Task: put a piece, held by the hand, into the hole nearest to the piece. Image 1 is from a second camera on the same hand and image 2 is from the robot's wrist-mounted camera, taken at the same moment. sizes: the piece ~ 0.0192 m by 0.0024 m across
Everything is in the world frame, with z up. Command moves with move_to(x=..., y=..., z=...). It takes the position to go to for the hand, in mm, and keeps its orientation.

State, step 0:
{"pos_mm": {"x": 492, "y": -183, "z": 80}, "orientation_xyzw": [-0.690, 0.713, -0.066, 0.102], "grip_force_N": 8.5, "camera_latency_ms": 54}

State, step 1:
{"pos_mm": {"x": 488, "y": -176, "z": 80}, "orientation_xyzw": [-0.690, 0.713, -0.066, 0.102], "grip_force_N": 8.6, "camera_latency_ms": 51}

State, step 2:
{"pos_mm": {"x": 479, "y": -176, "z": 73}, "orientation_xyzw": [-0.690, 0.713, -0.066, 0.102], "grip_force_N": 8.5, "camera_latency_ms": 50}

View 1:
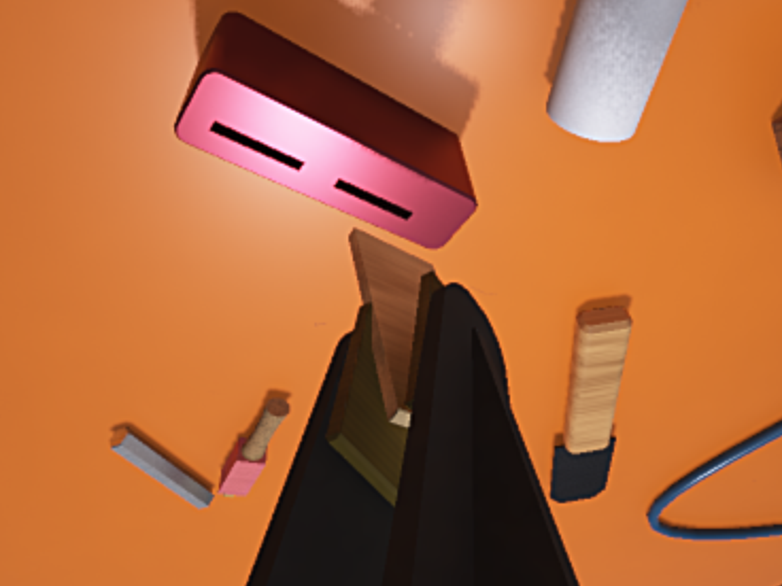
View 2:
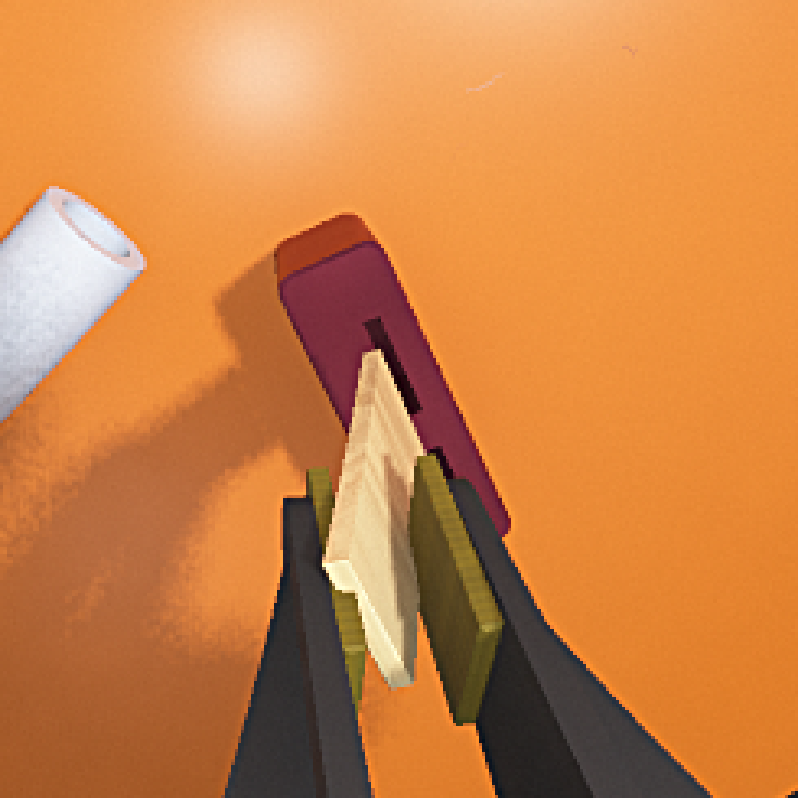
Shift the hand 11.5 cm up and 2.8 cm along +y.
move_to(x=479, y=-148, z=188)
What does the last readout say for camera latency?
50 ms
